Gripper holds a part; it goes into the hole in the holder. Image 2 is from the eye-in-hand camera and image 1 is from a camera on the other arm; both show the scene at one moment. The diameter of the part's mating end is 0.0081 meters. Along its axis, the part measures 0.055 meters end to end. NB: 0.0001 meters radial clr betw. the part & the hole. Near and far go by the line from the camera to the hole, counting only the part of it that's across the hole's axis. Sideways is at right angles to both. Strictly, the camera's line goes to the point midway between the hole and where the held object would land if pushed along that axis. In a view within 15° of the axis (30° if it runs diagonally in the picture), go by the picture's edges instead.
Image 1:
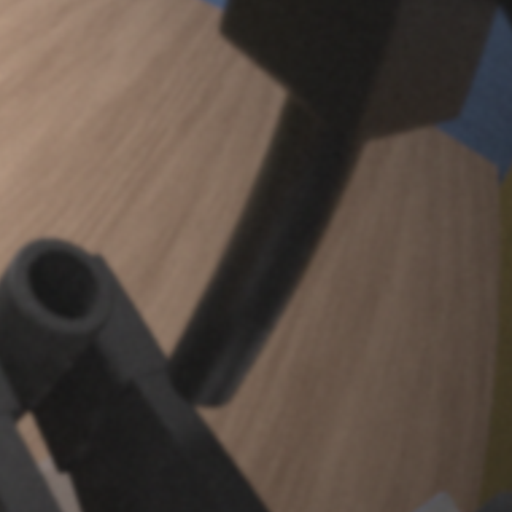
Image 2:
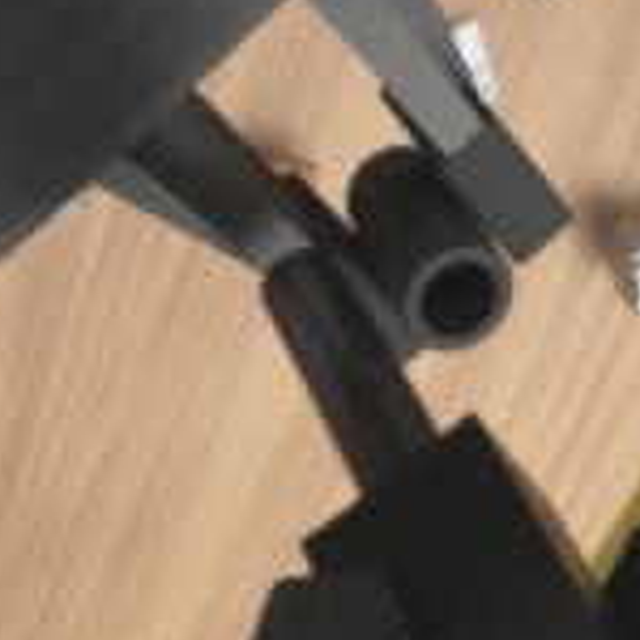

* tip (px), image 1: [198, 381]
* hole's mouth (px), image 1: [64, 283]
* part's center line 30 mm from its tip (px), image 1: [334, 96]
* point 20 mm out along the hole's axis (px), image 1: [159, 136]
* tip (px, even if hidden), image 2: [297, 278]
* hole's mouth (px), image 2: [458, 300]
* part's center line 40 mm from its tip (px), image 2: [472, 603]
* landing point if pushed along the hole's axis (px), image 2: [295, 274]
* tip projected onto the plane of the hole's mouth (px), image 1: [194, 385]
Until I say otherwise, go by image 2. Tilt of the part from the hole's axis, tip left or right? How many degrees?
left, 4 deg
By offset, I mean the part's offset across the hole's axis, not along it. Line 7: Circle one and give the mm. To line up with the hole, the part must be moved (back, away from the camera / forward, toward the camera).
Back, away from the camera, 11.5 mm
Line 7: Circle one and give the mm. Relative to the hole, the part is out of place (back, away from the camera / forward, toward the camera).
Forward, toward the camera, 11.5 mm
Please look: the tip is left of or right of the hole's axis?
left
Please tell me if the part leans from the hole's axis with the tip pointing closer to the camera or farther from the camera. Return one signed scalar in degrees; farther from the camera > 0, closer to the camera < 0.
-12
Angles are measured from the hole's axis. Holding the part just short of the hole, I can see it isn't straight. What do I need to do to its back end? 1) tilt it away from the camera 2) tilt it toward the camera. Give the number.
2
